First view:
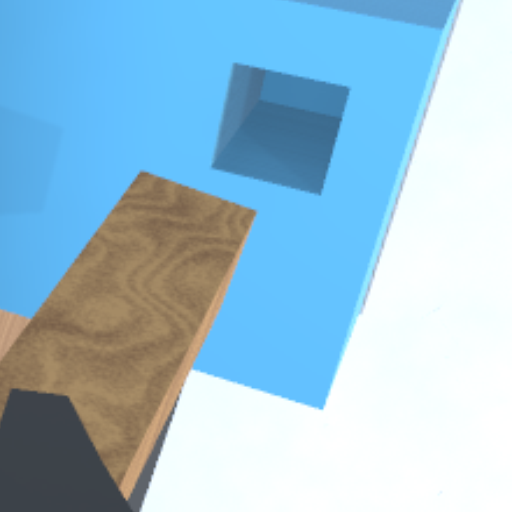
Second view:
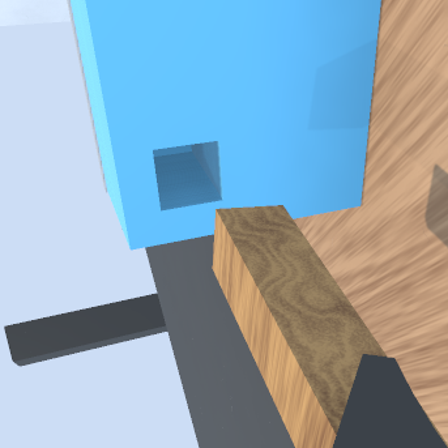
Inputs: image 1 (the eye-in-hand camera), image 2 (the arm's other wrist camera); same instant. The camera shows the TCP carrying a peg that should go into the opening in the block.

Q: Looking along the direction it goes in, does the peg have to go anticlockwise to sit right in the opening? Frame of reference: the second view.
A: Yes
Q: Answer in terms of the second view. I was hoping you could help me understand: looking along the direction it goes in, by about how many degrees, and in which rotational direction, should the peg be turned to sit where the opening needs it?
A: 7° counterclockwise
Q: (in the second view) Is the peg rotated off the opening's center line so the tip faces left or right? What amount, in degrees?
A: 2° right
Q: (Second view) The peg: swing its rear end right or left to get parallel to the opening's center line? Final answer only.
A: right
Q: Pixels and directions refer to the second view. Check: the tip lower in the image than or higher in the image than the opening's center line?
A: higher
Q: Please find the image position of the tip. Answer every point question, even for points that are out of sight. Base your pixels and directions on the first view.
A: (182, 239)
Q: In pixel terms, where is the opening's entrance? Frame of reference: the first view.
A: (276, 129)
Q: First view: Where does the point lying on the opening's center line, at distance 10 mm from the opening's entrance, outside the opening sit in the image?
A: (262, 151)
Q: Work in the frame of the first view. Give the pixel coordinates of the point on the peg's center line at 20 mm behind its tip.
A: (142, 307)
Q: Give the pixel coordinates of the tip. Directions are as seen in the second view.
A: (246, 235)
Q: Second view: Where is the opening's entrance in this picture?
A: (189, 176)
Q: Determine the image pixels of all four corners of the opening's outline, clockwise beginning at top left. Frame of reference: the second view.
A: (152, 149), (219, 140), (223, 200), (160, 210)
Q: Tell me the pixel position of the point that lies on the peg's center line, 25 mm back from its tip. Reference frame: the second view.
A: (280, 295)
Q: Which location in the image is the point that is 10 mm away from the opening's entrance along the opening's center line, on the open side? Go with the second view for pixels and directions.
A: (199, 192)
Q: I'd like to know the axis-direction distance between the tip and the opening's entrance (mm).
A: 39.3
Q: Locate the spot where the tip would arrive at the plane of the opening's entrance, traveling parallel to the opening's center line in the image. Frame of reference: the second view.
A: (201, 165)
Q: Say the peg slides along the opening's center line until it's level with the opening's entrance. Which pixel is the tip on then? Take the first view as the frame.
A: (251, 139)
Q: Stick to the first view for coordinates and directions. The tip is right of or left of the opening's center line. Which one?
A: left
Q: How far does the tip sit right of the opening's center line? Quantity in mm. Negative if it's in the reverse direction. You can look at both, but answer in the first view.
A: -3.8
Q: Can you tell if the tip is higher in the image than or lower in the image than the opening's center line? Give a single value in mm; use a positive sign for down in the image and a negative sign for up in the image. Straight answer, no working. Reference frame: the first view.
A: 2.4
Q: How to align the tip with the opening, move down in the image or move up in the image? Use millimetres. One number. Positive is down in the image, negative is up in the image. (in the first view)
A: -2.4
